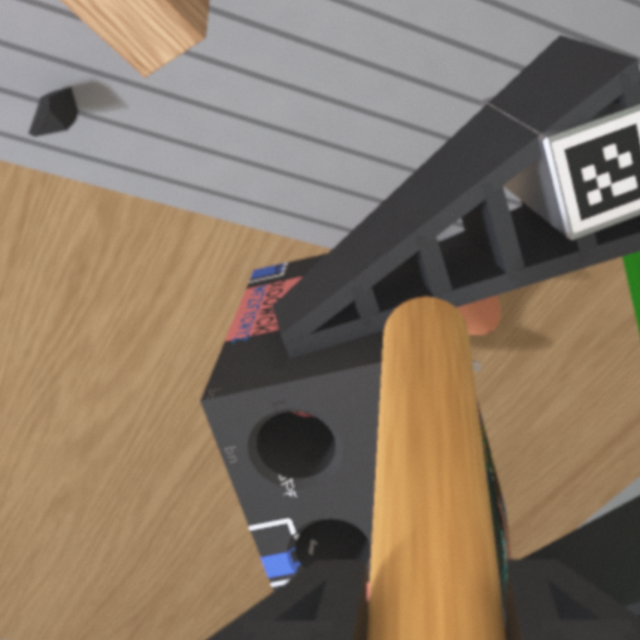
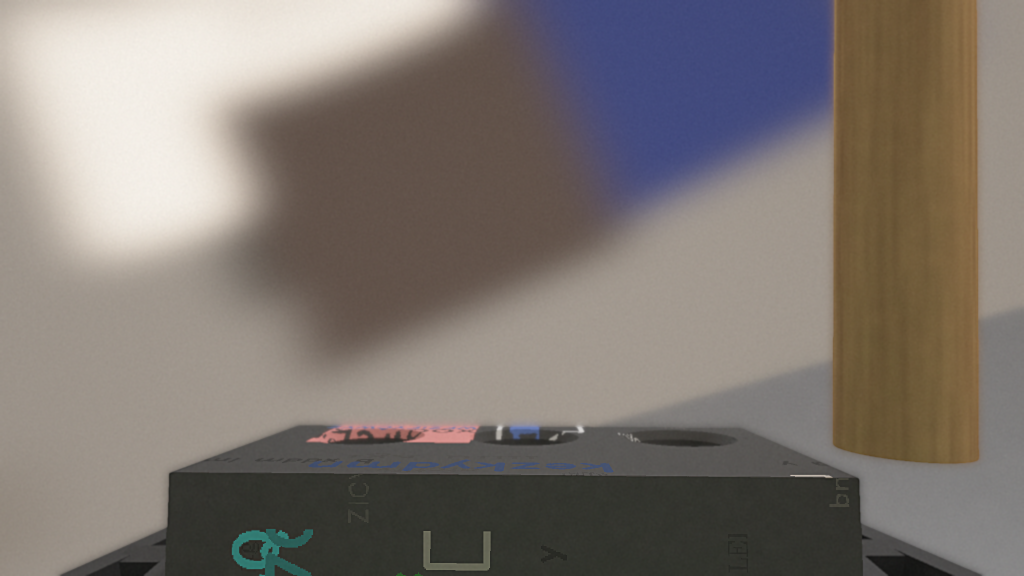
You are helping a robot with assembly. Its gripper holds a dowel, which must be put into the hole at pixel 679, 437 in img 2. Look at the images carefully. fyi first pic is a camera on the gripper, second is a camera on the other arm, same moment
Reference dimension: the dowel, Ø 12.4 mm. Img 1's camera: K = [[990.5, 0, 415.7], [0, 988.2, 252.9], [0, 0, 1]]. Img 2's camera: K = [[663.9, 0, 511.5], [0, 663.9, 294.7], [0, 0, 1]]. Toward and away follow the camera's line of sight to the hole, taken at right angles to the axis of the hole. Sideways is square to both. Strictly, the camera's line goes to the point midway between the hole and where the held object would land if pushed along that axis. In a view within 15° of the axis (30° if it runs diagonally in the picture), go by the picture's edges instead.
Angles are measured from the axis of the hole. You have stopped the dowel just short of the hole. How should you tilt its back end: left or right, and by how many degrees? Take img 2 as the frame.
Left, 2°
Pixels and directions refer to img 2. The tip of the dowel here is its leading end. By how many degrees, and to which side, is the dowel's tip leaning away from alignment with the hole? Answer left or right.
2 degrees, left
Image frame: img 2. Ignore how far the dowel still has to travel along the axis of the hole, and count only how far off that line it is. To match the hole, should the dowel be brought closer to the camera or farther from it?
Farther
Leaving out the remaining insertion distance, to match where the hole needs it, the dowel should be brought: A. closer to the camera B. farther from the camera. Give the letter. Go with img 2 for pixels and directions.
B
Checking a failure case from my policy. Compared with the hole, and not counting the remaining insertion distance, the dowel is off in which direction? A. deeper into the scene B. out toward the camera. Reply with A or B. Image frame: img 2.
B
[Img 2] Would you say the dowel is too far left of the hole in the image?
No
